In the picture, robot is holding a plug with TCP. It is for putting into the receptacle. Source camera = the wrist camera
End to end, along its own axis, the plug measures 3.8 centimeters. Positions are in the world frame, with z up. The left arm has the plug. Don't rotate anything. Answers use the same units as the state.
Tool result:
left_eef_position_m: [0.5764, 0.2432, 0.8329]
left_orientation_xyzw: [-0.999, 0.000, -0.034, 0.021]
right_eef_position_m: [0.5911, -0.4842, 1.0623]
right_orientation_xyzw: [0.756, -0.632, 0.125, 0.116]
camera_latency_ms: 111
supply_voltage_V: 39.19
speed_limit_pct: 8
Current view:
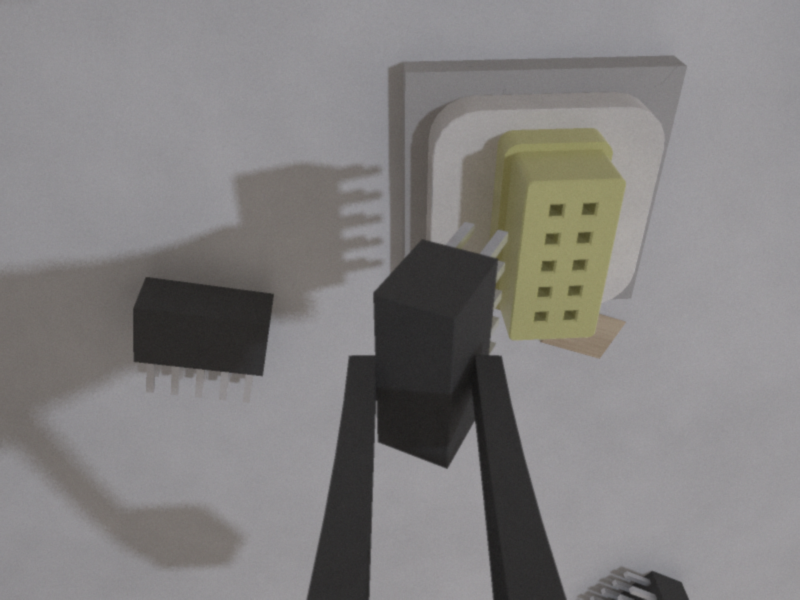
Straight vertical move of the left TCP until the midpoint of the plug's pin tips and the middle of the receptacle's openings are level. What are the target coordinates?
[0.5764, 0.2432, 0.8238]
